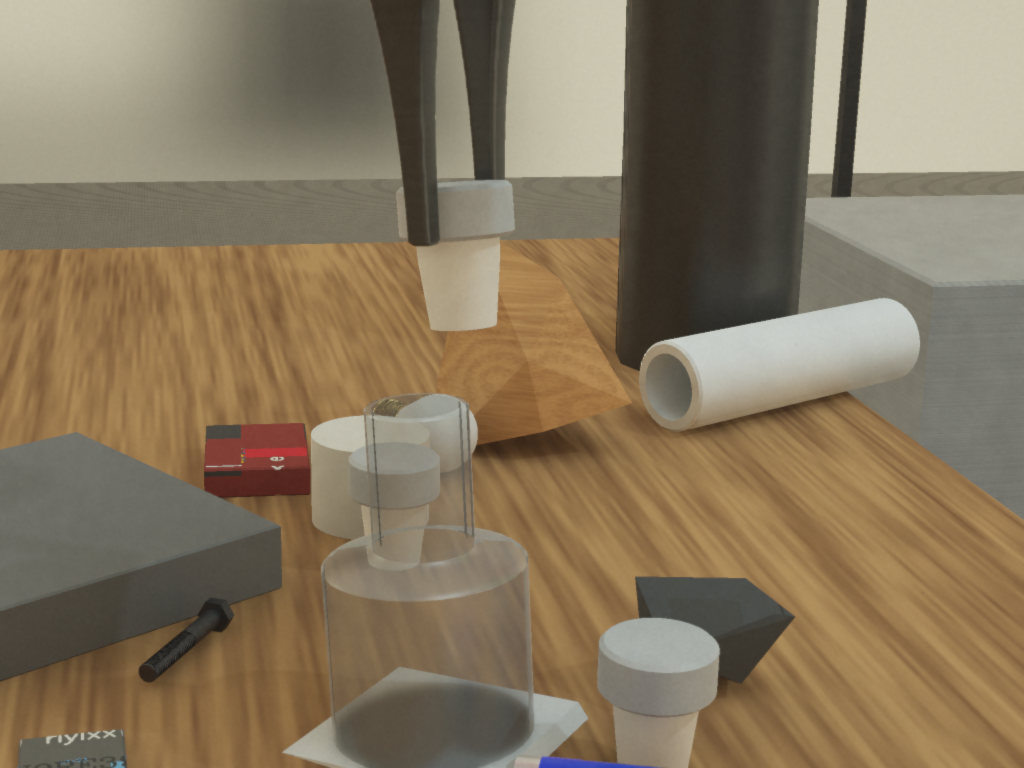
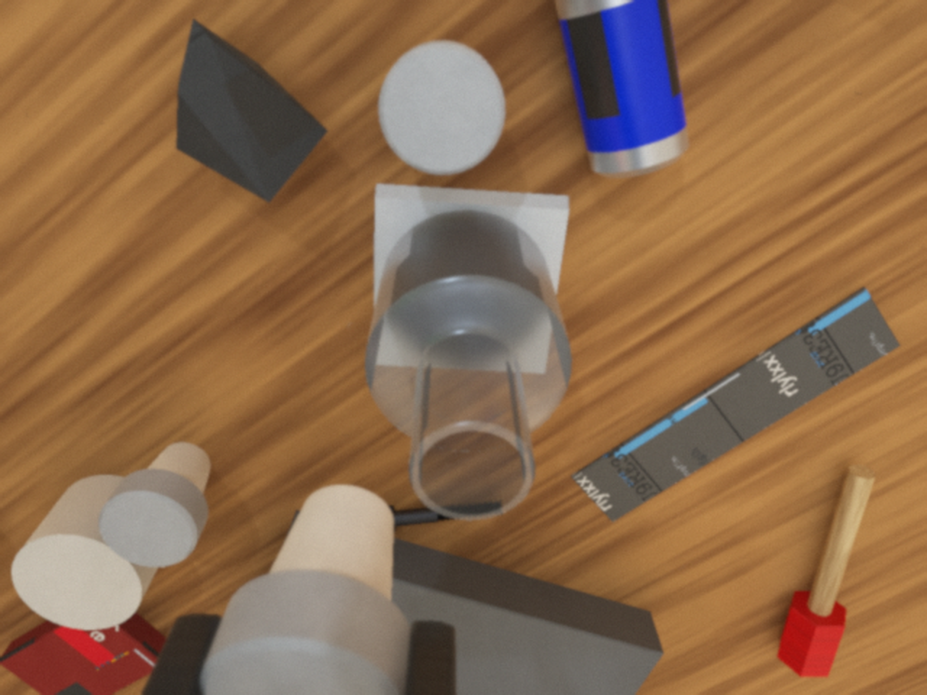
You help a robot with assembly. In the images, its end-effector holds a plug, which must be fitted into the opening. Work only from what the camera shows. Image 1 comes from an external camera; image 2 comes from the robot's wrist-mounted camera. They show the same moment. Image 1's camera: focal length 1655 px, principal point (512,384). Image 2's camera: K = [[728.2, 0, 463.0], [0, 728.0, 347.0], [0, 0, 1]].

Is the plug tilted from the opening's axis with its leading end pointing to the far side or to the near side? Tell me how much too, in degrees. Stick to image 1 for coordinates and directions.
near side, 5°

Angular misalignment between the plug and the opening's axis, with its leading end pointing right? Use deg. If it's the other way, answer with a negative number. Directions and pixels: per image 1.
1

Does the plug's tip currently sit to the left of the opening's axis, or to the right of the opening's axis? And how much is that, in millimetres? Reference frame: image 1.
right, 11.3 mm

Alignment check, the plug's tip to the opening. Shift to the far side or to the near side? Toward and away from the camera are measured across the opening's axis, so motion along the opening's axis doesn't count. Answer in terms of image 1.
near side

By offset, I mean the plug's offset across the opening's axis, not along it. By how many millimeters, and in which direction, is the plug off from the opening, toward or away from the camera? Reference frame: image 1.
17.1 mm away from the camera

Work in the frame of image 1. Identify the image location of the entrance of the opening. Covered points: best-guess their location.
(416,406)

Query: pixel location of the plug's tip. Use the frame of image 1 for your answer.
(463,326)

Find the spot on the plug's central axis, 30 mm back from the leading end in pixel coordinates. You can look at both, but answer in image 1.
(454,192)

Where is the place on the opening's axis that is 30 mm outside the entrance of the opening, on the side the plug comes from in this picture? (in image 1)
(408,269)

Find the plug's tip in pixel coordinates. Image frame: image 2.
(348,518)

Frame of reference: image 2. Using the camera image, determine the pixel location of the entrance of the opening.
(472,474)

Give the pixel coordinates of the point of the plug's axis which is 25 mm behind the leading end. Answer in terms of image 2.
(312,658)

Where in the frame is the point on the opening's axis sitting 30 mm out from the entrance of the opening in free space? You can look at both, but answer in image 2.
(476,609)

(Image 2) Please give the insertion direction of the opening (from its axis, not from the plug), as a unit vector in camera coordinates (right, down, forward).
[-0.01, -0.50, 0.87]

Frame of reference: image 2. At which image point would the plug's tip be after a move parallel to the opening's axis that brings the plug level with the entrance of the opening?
(357,465)

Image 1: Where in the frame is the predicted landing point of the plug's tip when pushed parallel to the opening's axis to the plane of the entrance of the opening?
(466,383)

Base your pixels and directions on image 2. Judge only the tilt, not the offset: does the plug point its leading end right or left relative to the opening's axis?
right

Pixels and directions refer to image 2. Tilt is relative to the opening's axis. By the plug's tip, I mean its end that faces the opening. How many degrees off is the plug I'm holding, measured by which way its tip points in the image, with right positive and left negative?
4°
